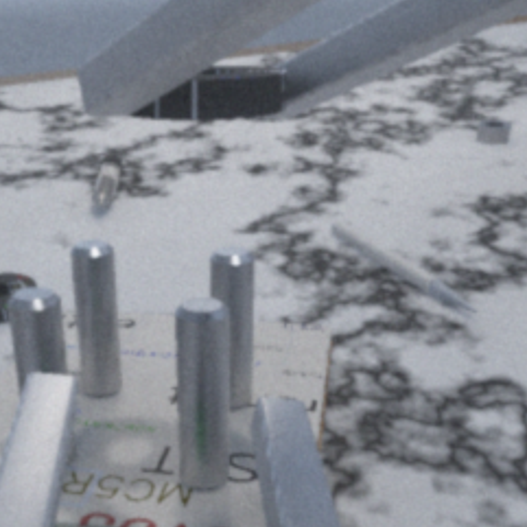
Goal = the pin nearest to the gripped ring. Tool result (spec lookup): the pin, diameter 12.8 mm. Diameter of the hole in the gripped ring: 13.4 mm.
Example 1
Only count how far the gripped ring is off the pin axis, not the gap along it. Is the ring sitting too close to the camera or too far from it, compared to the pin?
Too close
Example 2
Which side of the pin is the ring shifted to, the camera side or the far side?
The camera side, 3.3 mm.
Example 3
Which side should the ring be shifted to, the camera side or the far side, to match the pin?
The far side, 3.3 mm.
